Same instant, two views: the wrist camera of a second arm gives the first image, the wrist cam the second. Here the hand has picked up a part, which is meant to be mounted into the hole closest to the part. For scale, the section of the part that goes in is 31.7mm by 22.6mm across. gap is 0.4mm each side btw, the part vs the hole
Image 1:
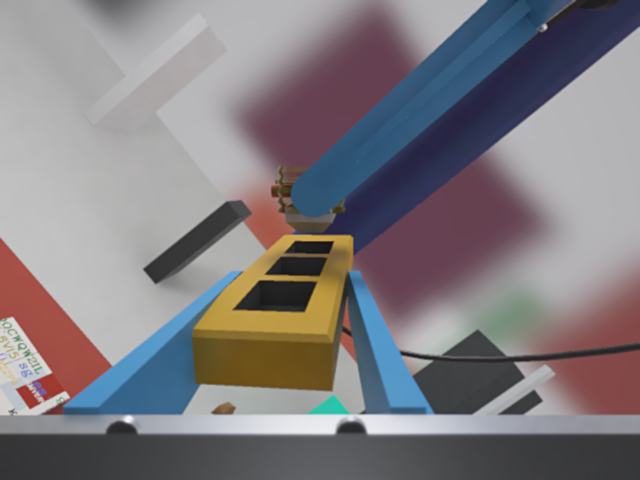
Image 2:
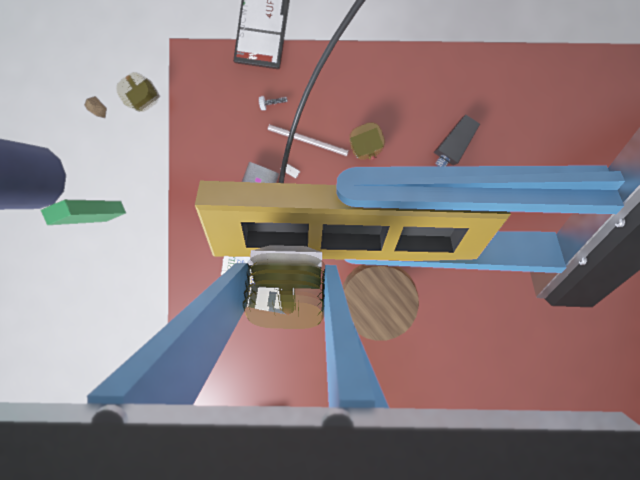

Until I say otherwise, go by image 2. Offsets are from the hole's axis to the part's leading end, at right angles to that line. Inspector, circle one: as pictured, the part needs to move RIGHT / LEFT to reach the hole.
Left
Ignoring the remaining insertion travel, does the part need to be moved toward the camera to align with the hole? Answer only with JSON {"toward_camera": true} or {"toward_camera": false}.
{"toward_camera": false}
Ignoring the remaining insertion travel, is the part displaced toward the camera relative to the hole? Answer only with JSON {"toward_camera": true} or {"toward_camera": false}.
{"toward_camera": true}
